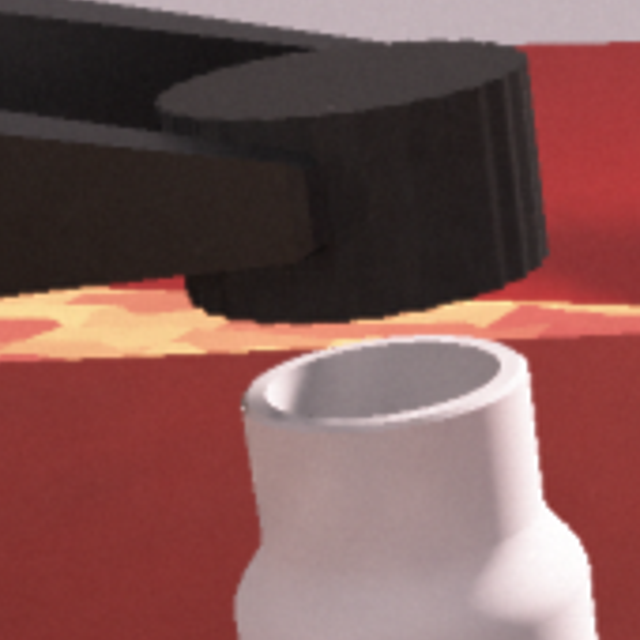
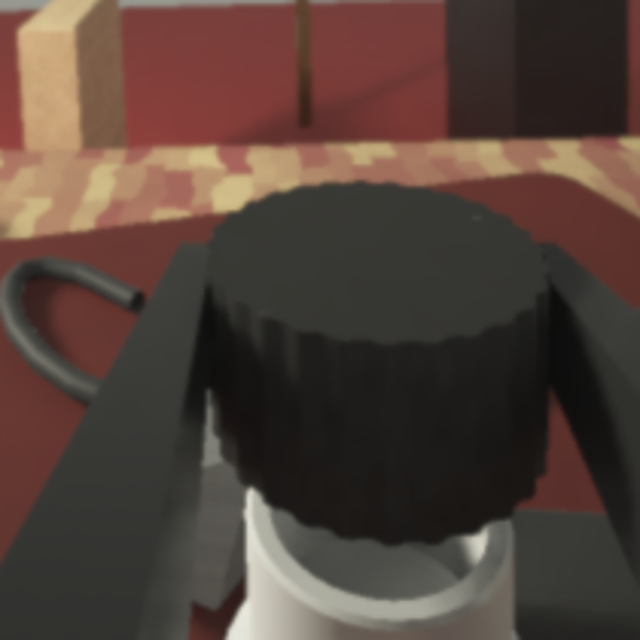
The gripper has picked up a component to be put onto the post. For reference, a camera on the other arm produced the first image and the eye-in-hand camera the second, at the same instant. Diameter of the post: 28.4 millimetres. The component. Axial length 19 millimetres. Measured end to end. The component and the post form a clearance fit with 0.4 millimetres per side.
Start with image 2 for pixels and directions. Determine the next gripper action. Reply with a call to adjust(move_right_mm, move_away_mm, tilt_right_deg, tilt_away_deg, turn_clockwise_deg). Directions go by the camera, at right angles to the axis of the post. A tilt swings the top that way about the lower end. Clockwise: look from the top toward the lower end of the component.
adjust(0.0, 0.0, 0, 0, 0)
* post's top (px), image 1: [383, 378]
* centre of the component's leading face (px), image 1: [368, 270]
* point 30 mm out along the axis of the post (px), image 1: [342, 75]
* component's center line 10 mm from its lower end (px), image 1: [354, 169]
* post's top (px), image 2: [375, 507]
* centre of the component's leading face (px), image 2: [374, 413]
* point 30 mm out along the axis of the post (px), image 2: [370, 245]
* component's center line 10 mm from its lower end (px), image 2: [372, 325]
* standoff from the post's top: 11 mm
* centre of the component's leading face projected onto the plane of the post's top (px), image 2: [375, 507]
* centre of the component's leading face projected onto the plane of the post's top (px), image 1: [383, 378]

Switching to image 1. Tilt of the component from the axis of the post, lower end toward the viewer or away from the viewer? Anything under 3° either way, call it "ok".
ok
